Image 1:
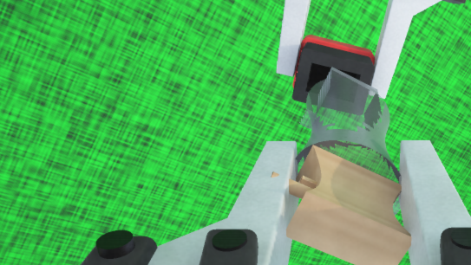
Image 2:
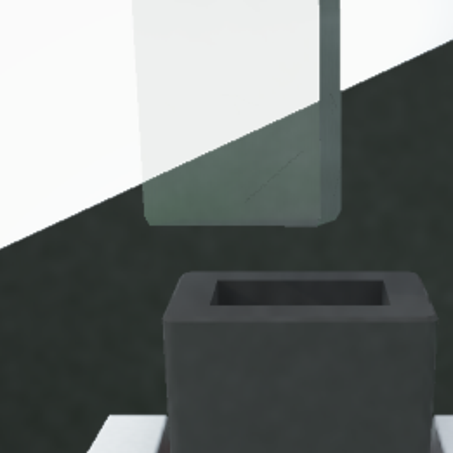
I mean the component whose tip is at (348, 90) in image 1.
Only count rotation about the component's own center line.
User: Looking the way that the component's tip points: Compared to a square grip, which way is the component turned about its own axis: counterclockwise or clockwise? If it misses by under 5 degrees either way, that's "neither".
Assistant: Clockwise
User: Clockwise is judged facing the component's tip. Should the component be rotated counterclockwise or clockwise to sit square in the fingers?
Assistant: Clockwise
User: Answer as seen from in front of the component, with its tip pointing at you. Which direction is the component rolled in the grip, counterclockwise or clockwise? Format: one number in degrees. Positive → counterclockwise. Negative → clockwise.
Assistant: 27
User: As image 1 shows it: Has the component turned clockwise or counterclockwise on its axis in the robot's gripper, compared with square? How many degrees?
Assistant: Clockwise, 27 degrees
